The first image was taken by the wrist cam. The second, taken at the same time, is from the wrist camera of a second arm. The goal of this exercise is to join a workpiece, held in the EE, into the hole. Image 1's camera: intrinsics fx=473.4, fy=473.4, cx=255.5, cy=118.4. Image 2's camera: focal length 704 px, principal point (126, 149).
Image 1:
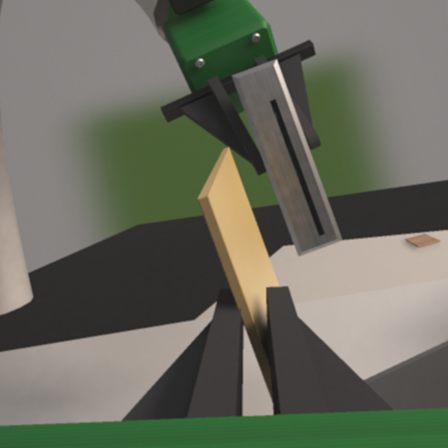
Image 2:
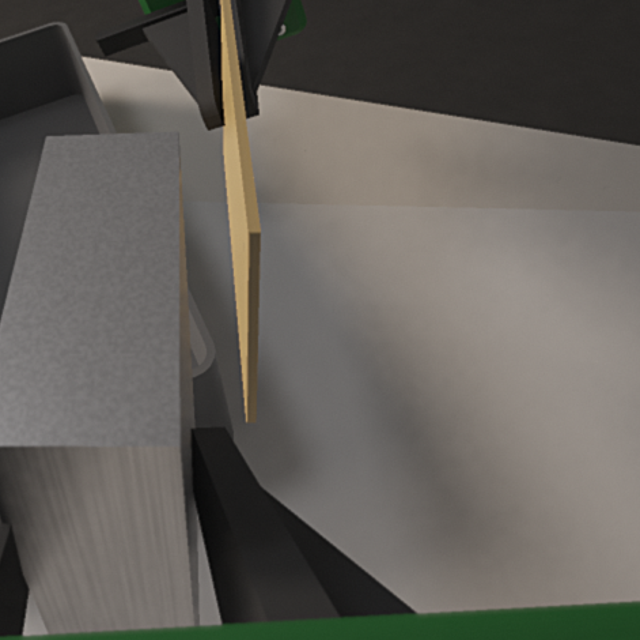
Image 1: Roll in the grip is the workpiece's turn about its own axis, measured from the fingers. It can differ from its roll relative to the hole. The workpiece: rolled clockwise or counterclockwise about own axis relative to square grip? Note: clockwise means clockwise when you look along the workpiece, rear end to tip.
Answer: counterclockwise
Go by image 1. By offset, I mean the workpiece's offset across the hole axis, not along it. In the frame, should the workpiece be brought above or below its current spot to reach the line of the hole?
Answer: Above
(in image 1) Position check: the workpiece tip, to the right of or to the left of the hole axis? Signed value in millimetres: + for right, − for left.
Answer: -19
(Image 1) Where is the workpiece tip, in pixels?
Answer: (251, 216)
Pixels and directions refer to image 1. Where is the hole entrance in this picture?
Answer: (297, 168)
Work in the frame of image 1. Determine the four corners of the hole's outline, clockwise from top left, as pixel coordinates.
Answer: (269, 101), (275, 98), (325, 234), (319, 236)
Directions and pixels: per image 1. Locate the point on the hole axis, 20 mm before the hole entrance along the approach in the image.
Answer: (303, 175)
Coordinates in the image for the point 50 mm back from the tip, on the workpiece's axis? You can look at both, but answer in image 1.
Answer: (252, 258)
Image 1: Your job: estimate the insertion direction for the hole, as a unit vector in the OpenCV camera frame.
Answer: [-0.02, -0.04, 1.00]
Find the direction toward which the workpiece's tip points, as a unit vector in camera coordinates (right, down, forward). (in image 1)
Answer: [-0.02, -0.04, 1.00]
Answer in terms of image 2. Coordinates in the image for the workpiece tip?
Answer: (252, 340)
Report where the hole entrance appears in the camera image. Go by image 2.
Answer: (124, 320)
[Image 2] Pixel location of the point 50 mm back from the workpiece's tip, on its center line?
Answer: (235, 175)
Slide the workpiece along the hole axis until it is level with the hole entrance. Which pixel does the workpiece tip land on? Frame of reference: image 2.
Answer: (254, 357)
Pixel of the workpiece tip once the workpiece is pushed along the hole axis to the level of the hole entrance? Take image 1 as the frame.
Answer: (251, 214)
